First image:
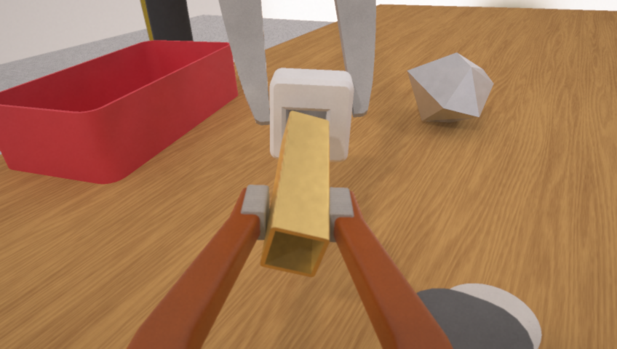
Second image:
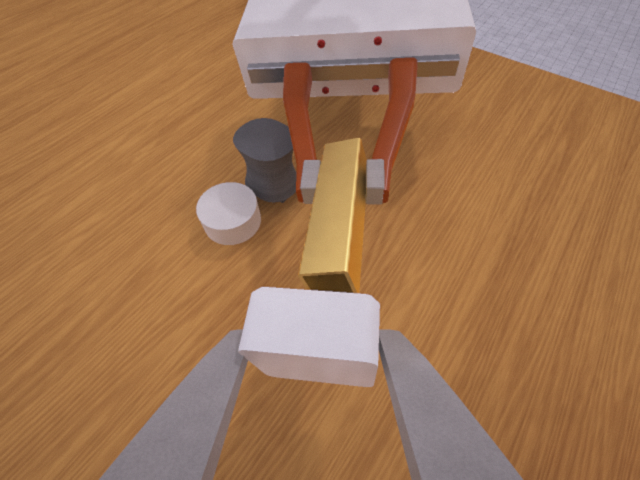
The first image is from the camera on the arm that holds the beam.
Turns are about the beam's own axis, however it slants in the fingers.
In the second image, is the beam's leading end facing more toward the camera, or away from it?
Toward

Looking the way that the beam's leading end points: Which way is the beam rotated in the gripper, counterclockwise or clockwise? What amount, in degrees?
Clockwise, 13.3 degrees

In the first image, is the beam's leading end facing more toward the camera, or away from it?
Away

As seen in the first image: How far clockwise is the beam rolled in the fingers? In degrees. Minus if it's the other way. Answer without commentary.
13.3
